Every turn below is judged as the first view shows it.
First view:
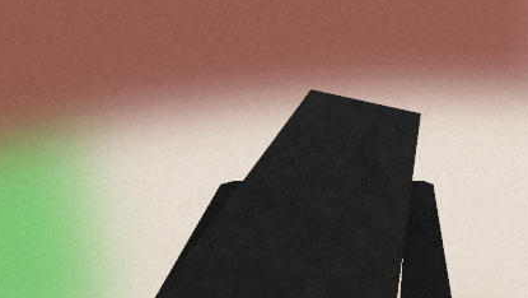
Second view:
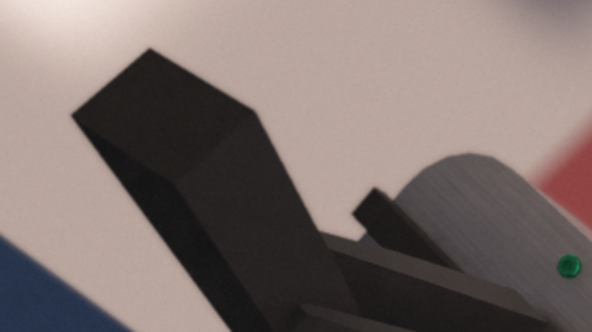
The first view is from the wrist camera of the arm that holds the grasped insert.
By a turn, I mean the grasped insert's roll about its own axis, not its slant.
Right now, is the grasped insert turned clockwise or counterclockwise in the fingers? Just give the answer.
clockwise
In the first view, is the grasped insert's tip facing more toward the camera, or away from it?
away
